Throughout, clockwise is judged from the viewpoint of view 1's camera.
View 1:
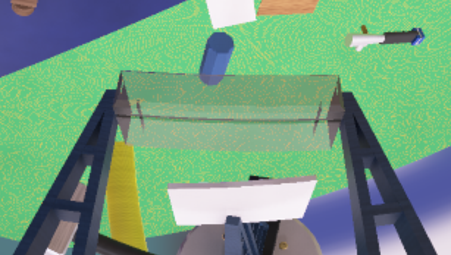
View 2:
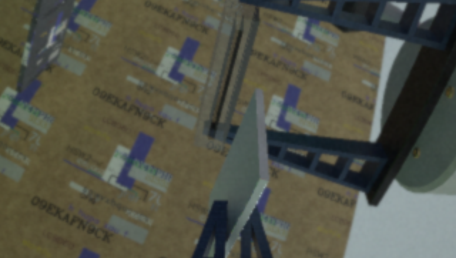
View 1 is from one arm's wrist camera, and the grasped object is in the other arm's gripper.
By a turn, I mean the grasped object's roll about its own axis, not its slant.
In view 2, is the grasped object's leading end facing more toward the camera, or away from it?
Away
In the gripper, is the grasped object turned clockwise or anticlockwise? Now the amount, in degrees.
17° anticlockwise
